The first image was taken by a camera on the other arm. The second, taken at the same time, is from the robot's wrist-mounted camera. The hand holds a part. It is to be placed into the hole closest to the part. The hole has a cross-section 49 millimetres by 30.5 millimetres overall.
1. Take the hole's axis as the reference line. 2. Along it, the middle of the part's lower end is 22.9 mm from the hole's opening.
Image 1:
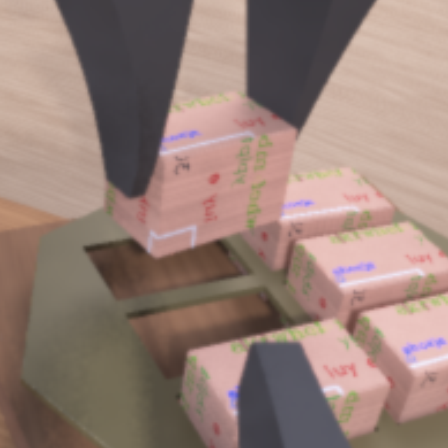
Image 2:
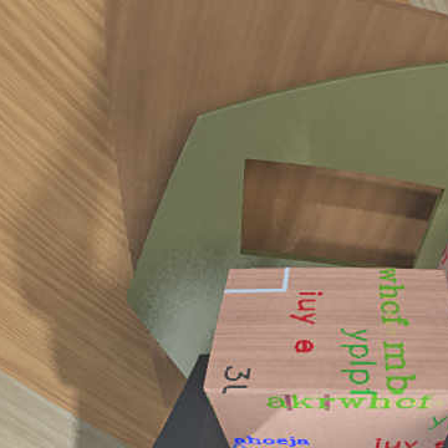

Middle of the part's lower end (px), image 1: [193, 216]
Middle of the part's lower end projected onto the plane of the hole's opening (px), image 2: [336, 249]

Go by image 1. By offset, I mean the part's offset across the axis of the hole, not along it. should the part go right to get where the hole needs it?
no

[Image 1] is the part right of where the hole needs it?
yes

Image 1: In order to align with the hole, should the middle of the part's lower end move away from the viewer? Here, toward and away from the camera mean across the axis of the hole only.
Yes

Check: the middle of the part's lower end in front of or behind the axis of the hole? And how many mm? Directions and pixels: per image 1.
7.5 mm in front
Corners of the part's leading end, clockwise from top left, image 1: [106, 212], [225, 179], [277, 220], [156, 258]
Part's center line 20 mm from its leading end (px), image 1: [200, 159]
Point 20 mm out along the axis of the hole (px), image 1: [174, 208]
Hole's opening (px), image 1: [168, 259]
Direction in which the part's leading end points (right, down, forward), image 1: [-0.01, 0.72, 0.69]

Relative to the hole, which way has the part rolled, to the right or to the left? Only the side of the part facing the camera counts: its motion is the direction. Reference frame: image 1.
Right
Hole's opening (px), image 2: [336, 220]
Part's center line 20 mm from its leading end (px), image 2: [336, 379]
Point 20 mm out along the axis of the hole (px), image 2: [336, 272]
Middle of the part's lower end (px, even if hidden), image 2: [336, 310]
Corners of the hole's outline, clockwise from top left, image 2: [244, 158], [444, 188], [411, 275], [240, 254]
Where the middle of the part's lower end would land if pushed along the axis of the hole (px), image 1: [185, 275]

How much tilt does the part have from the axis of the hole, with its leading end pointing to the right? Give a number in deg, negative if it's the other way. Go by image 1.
0

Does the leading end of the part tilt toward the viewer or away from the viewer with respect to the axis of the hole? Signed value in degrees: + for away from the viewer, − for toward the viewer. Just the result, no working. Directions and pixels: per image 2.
0

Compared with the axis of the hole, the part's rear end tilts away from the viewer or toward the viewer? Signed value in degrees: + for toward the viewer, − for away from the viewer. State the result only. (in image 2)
0
